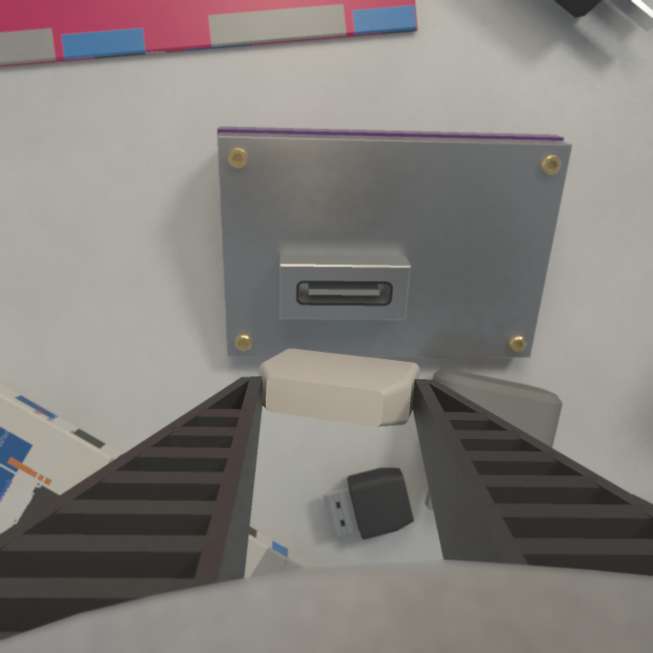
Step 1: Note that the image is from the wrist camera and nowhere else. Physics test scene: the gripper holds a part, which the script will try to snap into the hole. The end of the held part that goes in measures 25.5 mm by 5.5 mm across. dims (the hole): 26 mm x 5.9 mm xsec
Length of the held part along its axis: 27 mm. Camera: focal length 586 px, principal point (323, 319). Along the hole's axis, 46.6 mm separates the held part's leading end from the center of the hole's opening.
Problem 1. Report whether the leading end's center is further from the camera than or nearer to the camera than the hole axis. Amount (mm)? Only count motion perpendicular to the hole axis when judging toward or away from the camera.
nearer, 2 mm
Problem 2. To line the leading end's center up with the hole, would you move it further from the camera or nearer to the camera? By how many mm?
further, 2 mm
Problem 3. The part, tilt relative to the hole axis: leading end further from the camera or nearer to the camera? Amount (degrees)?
further, 20°
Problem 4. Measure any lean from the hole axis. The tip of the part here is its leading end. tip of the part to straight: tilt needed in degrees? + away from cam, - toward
-20°
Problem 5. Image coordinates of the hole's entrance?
(344, 293)
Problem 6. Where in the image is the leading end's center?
(356, 368)
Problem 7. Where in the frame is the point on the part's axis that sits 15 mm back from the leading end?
(339, 384)
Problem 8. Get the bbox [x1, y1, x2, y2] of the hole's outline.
[298, 283, 390, 303]
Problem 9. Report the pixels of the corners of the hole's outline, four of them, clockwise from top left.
(299, 283), (390, 284), (388, 303), (298, 302)
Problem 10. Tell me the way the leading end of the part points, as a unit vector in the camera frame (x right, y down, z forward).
[0.26, -0.13, 0.96]
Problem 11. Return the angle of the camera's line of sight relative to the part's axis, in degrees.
17°
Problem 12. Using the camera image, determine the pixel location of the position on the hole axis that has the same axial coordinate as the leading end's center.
(361, 375)
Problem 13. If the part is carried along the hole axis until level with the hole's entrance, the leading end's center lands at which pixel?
(340, 287)
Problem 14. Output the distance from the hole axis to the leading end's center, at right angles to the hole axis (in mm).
2 mm
